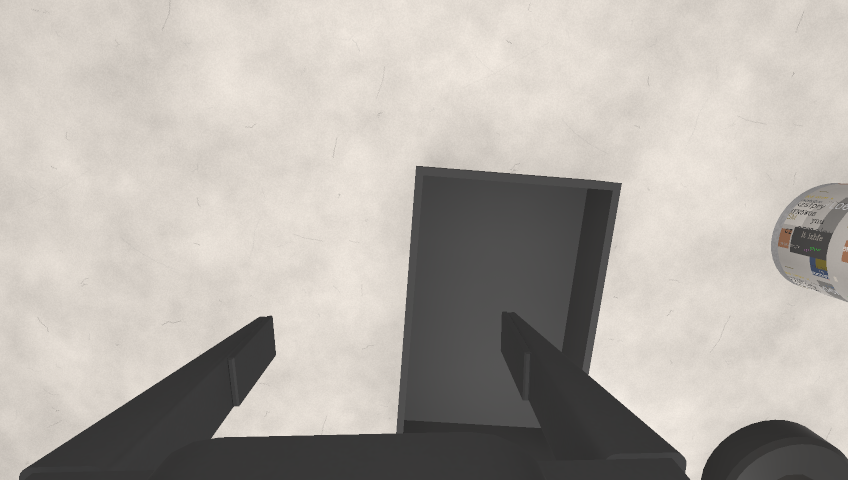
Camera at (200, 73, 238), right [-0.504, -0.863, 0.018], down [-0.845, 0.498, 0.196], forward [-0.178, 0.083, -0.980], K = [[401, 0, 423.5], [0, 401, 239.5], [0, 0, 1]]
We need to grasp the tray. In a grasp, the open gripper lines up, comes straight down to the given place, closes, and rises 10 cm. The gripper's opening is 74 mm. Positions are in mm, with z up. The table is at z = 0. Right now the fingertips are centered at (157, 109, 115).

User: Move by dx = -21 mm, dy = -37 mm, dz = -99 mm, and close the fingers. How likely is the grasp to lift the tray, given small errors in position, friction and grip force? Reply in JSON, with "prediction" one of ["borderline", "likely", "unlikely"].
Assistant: {"prediction": "borderline"}

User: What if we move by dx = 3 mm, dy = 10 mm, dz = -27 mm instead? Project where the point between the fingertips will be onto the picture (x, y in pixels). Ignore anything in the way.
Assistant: (367, 309)

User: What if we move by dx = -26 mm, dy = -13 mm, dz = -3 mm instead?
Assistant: (460, 373)

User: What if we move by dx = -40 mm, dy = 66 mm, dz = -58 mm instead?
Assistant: (325, 411)

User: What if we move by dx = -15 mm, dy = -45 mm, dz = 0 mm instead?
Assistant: (530, 304)

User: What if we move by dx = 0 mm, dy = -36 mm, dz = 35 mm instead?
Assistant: (510, 323)

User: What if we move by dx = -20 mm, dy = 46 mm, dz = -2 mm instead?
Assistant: (305, 438)

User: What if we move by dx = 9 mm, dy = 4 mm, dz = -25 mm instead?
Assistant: (371, 290)

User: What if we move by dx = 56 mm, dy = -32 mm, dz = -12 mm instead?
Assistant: (385, 131)
